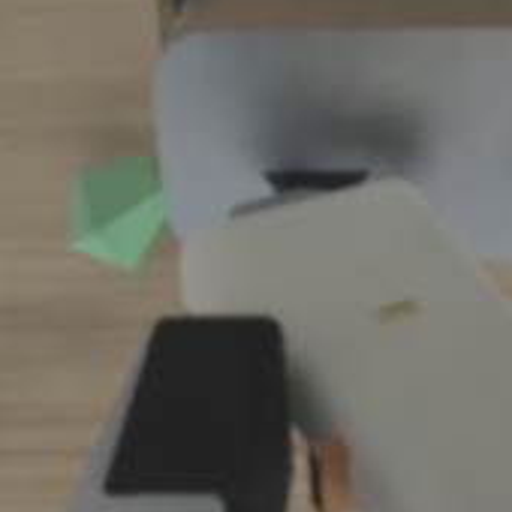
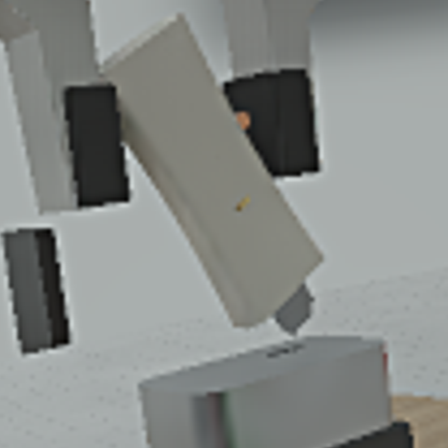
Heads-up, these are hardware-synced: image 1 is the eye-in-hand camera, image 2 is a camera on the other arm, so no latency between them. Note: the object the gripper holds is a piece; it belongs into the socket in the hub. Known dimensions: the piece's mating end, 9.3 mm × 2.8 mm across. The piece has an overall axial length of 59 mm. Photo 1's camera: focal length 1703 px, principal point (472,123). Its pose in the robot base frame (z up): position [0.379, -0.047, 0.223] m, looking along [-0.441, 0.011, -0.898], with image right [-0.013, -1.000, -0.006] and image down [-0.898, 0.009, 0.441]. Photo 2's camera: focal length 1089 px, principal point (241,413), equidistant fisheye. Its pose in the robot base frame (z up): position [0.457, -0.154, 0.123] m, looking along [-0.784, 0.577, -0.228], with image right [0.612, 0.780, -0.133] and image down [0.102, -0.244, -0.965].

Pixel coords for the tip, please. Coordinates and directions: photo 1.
(268,206)
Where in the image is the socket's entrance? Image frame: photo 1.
(316,186)
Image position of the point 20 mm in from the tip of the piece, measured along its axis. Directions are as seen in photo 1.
(362,315)
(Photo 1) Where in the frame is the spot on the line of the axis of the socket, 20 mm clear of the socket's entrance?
(294,306)
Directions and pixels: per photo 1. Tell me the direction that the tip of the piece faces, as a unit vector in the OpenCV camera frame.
[-0.46, -0.39, 0.80]
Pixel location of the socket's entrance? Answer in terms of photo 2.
(285,350)
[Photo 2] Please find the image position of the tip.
(299,325)
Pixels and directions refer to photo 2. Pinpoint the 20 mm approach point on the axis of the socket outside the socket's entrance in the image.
(271,241)
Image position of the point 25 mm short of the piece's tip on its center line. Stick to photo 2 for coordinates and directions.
(232,213)
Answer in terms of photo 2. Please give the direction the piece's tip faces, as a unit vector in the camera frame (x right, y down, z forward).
[0.48, 0.74, 0.47]
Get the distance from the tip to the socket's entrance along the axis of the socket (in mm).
4.0
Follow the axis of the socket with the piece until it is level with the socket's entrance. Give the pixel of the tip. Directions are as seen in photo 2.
(302,346)
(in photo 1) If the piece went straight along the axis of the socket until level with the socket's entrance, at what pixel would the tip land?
(273,184)
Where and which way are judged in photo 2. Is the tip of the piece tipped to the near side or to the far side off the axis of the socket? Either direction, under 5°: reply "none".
Far side
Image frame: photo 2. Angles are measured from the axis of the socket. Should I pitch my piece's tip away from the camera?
No.
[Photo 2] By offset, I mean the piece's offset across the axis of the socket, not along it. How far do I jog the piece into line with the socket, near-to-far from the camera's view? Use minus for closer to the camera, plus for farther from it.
-2.3 mm
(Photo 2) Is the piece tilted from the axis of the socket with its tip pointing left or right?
Right
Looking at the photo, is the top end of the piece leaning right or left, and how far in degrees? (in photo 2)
Left, 21°
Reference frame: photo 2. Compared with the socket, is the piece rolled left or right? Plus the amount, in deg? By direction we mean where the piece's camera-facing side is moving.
0°
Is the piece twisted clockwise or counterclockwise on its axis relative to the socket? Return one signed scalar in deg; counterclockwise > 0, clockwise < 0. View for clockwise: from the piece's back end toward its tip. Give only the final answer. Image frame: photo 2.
0
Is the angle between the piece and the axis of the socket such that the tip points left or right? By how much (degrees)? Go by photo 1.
27° left
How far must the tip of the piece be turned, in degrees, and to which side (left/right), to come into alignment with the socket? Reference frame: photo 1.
27 degrees, right
